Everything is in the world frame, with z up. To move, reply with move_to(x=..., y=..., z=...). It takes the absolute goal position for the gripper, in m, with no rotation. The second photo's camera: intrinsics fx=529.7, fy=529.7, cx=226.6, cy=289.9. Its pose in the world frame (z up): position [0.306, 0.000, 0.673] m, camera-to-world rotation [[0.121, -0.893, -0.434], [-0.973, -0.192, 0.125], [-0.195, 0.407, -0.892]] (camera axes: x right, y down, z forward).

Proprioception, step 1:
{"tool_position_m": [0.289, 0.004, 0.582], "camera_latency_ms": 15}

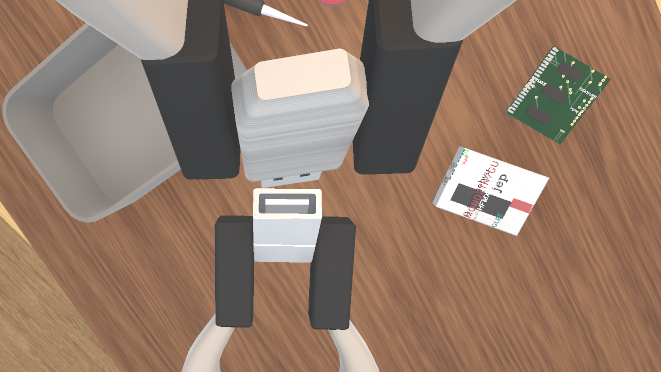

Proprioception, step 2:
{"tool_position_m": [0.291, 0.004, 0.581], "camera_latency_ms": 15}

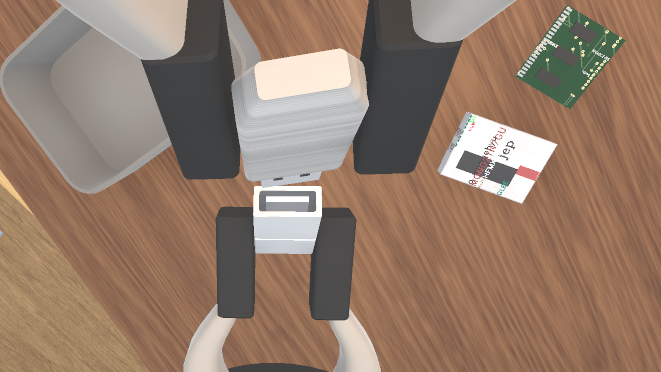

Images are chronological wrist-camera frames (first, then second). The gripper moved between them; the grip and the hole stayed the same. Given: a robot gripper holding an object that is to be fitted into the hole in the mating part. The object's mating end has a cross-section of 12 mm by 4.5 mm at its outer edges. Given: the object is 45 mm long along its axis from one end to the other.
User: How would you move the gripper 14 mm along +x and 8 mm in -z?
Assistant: move_to(x=0.305, y=0.004, z=0.573)

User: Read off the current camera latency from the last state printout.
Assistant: 15 ms

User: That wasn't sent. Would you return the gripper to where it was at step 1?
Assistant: move_to(x=0.289, y=0.004, z=0.582)
